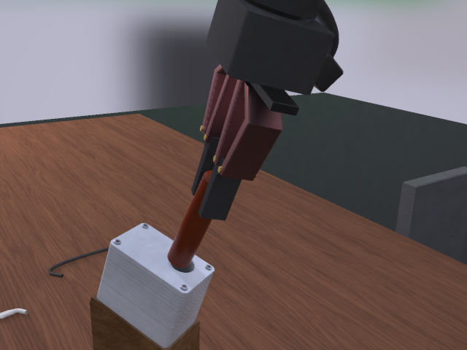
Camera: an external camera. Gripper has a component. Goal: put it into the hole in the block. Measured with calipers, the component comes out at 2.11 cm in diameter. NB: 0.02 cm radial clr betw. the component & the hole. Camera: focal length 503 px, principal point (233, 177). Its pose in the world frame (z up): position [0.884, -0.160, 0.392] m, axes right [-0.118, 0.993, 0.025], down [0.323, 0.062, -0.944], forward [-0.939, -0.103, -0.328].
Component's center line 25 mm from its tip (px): (187, 240)
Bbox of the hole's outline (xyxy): [170, 255, 194, 272]
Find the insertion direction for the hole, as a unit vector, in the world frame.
[-0.12, -0.30, -0.95]
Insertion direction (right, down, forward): [-0.31, 0.84, 0.45]
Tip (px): (178, 259)
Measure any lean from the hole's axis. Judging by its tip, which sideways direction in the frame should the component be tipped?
Right
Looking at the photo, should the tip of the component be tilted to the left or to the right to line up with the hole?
To the right.
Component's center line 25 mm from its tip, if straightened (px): (185, 237)
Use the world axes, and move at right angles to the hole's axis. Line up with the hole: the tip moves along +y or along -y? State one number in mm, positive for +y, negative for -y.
4.5
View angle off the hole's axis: 52.0 degrees
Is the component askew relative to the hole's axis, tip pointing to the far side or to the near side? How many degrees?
5.9 degrees to the far side
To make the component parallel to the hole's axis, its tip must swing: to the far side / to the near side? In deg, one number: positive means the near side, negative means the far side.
5.9
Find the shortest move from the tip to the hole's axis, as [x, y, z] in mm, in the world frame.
[-0.9, 4.5, -1.3]
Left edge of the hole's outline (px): (171, 259)
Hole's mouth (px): (182, 263)
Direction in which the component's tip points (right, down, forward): [-0.38, 0.76, 0.54]
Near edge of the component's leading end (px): (175, 266)
